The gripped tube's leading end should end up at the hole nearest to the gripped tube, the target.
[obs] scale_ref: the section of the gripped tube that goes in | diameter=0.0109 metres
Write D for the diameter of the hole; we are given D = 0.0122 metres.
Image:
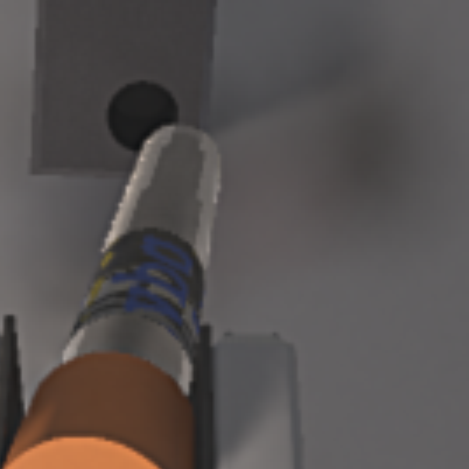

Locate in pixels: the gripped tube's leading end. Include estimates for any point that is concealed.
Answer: (180, 161)
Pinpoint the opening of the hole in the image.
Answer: (143, 117)
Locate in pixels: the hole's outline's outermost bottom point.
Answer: (142, 152)
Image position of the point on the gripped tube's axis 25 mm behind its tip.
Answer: (164, 224)
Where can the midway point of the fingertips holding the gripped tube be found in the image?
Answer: (105, 377)
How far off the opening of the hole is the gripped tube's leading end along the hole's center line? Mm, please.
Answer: Hard to tell from nearly end-on: about 35 to 56 mm. A side view would settle it.
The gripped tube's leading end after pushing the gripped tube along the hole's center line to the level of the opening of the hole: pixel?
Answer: (169, 116)
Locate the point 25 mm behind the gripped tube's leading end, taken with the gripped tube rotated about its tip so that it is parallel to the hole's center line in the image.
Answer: (191, 204)
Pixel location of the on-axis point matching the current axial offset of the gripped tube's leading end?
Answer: (148, 162)
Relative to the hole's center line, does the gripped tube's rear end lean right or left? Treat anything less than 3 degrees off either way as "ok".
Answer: Left
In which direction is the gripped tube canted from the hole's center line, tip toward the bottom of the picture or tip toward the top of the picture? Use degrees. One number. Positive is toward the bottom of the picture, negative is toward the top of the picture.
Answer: -6
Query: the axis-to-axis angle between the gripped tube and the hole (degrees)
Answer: 9
